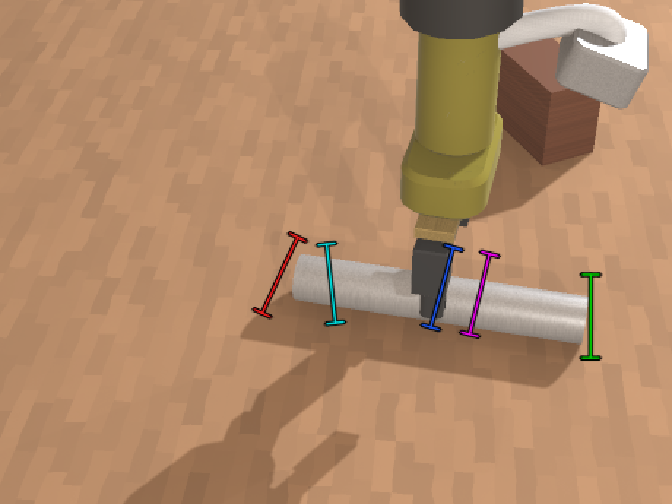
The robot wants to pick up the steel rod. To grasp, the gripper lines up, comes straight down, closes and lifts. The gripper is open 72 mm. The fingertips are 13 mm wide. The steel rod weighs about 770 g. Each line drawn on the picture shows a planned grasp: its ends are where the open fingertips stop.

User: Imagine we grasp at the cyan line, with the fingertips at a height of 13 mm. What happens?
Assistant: It swings in the fingers, since they grip too far from its center of mass.
